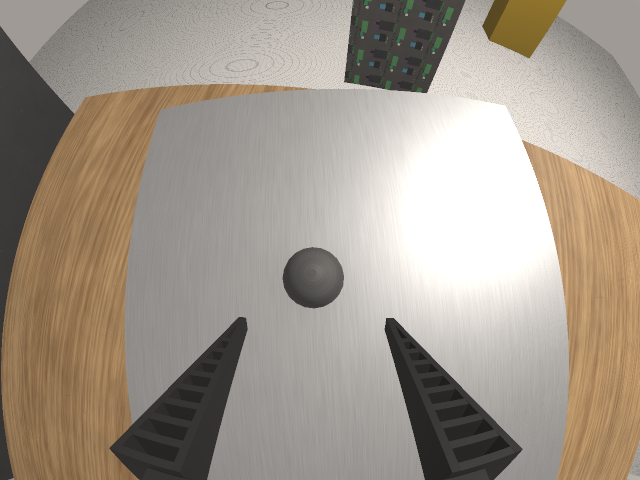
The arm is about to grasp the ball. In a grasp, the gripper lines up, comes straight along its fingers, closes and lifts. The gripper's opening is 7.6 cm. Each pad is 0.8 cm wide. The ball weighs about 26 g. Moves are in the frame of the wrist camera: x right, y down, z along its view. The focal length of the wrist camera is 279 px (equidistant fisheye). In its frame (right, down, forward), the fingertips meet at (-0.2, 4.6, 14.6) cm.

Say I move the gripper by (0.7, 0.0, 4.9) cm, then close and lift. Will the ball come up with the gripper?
No.

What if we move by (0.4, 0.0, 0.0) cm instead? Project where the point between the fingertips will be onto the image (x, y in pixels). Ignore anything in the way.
(324, 325)

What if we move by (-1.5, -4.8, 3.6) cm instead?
(293, 236)

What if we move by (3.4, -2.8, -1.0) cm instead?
(383, 275)

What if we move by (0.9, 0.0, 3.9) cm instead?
(330, 307)
